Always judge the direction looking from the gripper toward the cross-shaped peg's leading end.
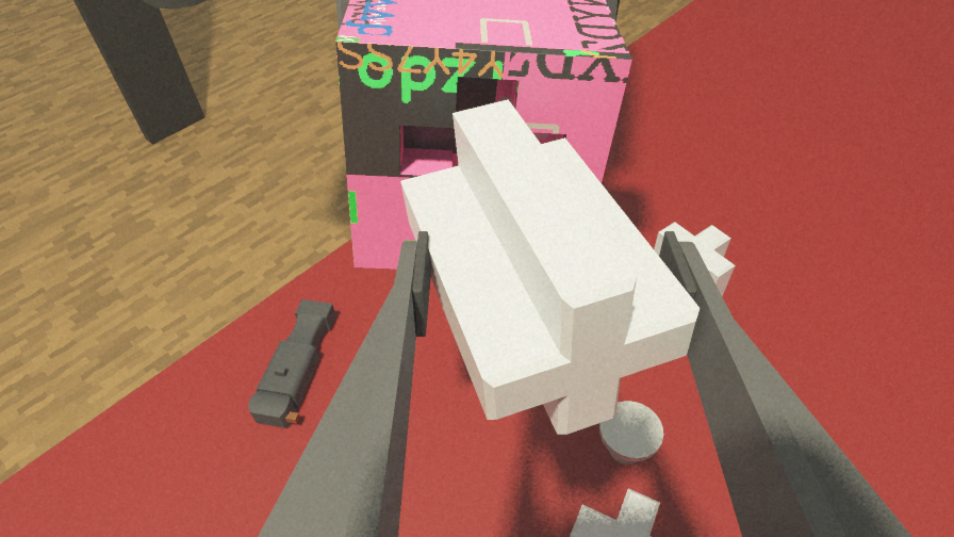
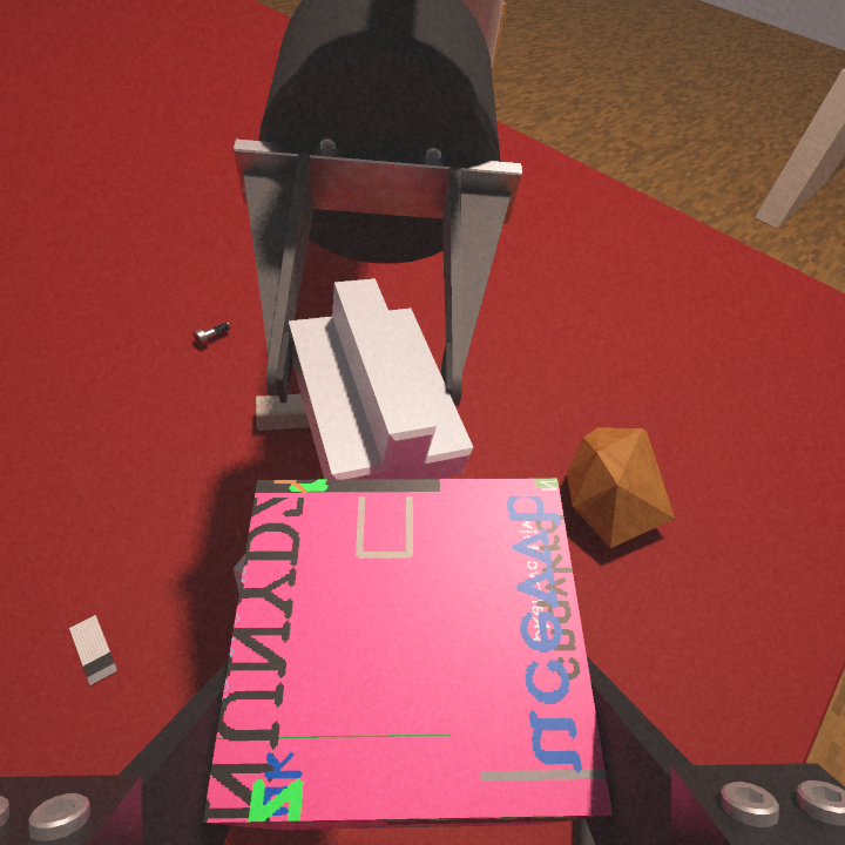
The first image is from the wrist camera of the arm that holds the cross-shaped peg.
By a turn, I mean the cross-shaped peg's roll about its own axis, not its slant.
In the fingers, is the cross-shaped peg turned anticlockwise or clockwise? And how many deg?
4° anticlockwise

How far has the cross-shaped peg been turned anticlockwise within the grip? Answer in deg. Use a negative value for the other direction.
+4
